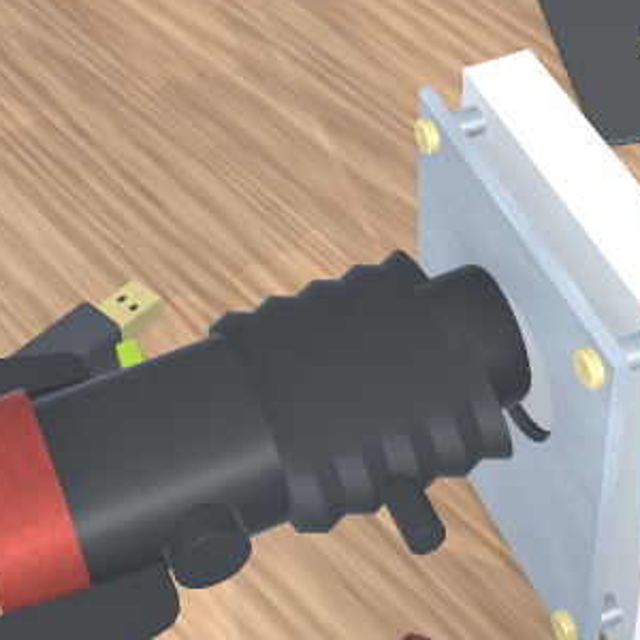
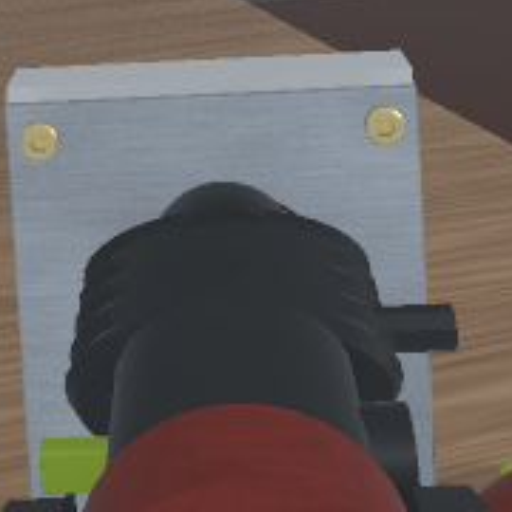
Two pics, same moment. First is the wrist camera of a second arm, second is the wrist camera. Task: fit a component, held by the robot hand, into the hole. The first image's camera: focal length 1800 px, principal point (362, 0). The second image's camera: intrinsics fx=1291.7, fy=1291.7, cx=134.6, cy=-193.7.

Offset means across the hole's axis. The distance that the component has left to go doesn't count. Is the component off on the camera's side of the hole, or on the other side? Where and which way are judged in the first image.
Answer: the camera's side

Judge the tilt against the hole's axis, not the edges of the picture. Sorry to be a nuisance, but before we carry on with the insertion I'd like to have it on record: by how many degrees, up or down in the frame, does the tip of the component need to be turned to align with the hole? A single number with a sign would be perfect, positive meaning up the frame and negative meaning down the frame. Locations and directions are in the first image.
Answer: -2°

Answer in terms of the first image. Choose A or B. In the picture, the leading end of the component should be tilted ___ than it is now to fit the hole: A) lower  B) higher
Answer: A

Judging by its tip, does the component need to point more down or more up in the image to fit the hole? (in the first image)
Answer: down

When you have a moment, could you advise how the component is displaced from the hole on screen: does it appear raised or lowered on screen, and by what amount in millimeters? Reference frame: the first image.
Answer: Raised, 5 mm

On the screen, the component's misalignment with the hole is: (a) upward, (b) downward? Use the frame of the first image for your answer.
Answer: (a) upward

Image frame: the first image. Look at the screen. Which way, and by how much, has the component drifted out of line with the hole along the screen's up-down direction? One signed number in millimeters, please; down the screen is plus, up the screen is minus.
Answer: -5 mm

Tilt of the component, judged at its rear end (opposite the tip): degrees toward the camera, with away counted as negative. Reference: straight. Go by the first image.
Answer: -2°

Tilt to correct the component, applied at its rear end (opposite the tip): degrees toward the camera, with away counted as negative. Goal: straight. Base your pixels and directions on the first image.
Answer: 2°
